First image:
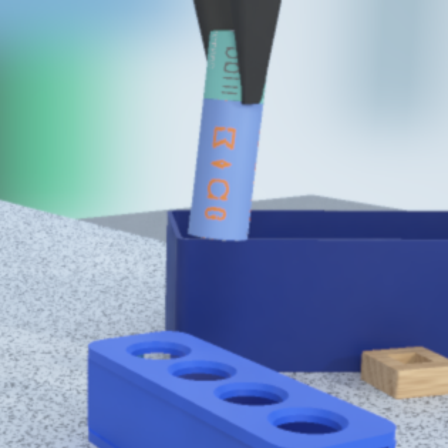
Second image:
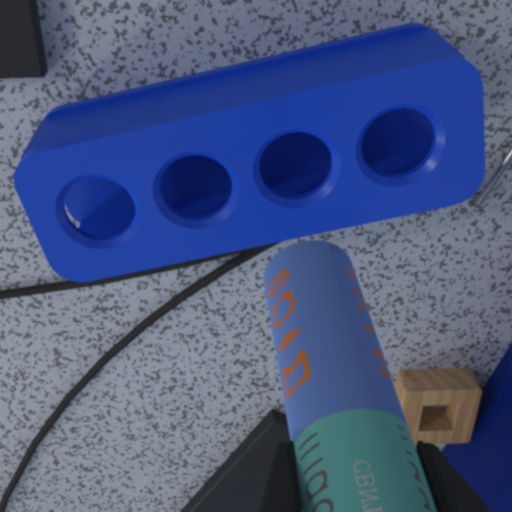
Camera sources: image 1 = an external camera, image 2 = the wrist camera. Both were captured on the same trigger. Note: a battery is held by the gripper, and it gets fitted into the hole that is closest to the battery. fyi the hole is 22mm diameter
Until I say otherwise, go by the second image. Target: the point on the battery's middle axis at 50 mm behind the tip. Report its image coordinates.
(354, 459)

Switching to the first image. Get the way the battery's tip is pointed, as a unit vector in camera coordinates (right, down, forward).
[-0.09, 0.98, 0.20]

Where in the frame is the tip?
(217, 236)

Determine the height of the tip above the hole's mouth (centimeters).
5.03 cm

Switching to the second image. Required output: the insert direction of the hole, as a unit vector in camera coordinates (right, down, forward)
[-0.03, -0.53, 0.85]

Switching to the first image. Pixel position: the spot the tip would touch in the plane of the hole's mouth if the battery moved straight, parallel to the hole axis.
(213, 372)

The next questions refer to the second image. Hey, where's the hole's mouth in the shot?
(296, 169)

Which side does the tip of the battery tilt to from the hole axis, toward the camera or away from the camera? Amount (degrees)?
toward, 6.4 deg

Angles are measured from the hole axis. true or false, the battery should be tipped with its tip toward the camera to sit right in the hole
false

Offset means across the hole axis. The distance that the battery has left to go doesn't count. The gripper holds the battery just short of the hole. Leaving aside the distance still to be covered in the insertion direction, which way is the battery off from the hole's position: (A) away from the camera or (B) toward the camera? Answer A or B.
A

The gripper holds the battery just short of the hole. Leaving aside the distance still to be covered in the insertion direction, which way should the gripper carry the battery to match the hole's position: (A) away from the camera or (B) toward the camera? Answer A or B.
B

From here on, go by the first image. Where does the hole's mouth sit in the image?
(201, 370)

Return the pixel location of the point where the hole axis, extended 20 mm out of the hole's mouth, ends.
(203, 318)

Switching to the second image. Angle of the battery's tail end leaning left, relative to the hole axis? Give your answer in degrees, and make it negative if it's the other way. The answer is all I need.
-0.6

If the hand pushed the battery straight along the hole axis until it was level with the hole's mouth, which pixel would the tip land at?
(285, 179)

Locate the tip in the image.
(308, 274)

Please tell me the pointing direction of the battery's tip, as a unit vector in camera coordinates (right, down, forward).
[-0.07, -0.61, 0.79]
